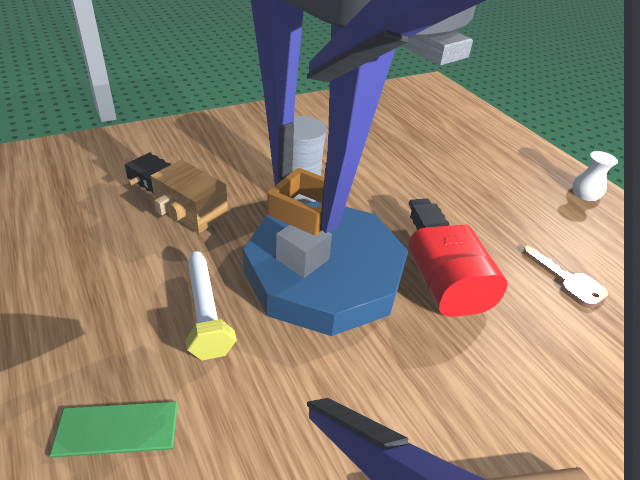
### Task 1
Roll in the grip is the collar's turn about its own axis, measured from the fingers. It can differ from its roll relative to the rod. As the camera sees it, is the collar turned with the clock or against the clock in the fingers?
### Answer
against

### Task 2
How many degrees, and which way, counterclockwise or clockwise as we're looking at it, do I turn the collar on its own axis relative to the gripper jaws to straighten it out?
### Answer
23.1 degrees clockwise

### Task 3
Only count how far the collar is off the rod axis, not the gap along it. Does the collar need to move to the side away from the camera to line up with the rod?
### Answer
Yes

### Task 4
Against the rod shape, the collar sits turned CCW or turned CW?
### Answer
CCW

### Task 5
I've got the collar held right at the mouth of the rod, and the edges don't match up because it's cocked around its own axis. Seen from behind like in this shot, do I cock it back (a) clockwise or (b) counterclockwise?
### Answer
a
